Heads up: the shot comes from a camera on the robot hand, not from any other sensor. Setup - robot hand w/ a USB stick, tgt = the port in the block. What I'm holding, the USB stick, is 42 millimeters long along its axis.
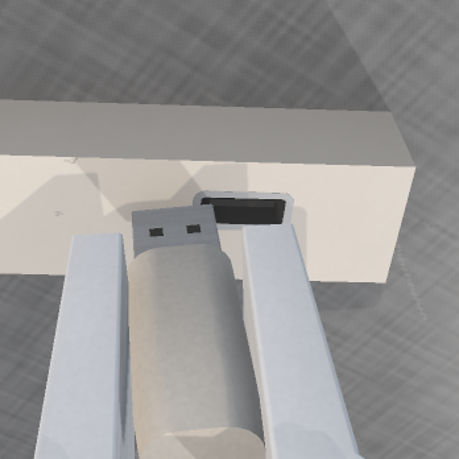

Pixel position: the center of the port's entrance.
(242, 211)
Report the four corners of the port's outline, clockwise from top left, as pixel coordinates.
(201, 197), (286, 199), (281, 225), (198, 223)
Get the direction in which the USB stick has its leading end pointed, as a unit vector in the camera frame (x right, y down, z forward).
[-0.04, -0.42, 0.91]
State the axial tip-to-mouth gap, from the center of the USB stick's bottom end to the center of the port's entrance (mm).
0.5
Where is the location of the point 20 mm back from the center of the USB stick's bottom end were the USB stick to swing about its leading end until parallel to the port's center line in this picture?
(180, 325)
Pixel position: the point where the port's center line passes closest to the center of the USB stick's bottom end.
(242, 213)
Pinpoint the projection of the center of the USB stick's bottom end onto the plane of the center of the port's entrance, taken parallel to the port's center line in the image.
(172, 216)
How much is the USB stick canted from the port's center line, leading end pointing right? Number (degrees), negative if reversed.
-2
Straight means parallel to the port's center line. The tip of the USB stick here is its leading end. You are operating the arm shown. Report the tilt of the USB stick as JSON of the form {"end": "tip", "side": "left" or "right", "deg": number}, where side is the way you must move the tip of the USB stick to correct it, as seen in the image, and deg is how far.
{"end": "tip", "side": "right", "deg": 2}
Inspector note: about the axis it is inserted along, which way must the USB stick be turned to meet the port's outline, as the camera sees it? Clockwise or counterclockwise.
clockwise
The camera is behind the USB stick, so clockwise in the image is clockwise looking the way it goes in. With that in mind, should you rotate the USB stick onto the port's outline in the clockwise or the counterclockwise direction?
Rotate it in the clockwise direction.
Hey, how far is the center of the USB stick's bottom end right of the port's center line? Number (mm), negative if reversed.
-10.3
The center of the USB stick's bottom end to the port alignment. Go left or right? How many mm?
10.3 mm right
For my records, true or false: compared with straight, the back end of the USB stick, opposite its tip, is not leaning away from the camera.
True
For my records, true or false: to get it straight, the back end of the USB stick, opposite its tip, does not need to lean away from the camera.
False
